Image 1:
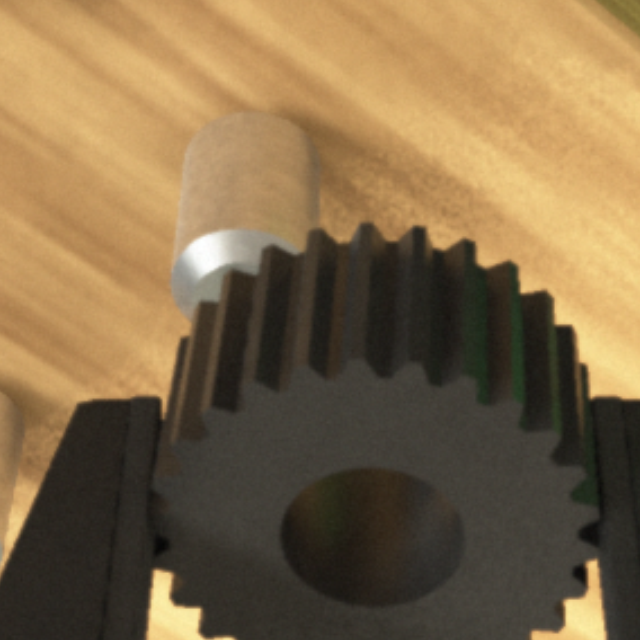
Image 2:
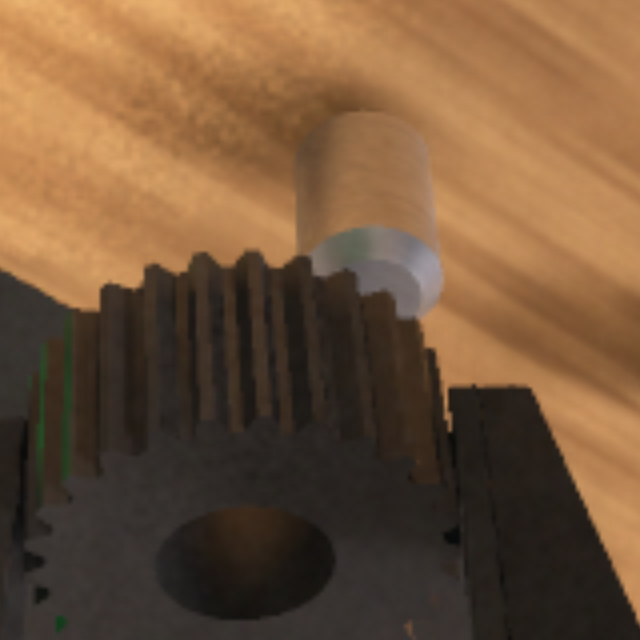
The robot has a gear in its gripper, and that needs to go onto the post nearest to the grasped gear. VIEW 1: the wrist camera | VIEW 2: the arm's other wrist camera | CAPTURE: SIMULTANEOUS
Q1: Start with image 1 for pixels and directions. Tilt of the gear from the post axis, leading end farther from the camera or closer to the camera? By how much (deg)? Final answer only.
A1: Farther, 5°
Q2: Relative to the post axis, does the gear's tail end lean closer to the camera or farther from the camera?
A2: Closer
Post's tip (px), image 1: (242, 301)
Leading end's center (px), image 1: (380, 395)
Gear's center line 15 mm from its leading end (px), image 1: (373, 518)
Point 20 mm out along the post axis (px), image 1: (230, 468)
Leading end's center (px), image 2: (235, 398)
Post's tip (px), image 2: (371, 297)
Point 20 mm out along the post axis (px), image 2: (383, 461)
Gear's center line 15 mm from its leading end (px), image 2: (243, 541)
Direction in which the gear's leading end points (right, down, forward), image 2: [-0.04, -0.67, 0.74]
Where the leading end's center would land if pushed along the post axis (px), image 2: (235, 306)
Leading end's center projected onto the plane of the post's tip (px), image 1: (380, 302)
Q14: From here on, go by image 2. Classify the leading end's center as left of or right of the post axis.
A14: Left
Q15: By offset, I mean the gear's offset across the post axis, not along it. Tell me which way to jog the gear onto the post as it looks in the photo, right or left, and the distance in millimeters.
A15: Right, 12 millimeters
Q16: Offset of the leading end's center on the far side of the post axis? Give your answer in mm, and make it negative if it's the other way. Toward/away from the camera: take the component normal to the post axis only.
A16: 1
